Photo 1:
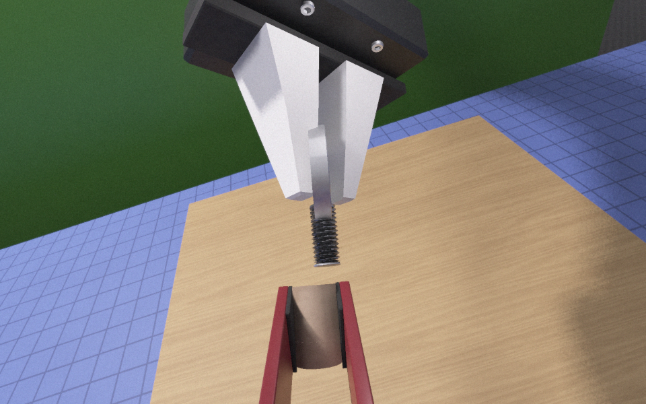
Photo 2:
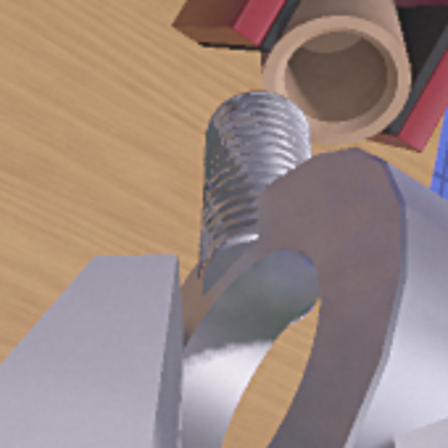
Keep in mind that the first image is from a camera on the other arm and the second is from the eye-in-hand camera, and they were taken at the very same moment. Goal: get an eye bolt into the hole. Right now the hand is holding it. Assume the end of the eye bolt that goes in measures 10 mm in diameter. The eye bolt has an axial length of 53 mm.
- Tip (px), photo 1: (327, 265)
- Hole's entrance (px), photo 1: (313, 285)
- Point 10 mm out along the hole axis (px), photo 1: (311, 255)
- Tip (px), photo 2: (257, 133)
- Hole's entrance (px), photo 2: (336, 82)
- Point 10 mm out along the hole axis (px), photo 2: (343, 137)
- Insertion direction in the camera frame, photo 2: [-0.01, -0.49, 0.87]
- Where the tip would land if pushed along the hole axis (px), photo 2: (257, 99)
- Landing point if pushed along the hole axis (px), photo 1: (328, 284)
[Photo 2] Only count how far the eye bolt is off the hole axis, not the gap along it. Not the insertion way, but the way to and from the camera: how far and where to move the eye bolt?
1.3 mm closer to the camera
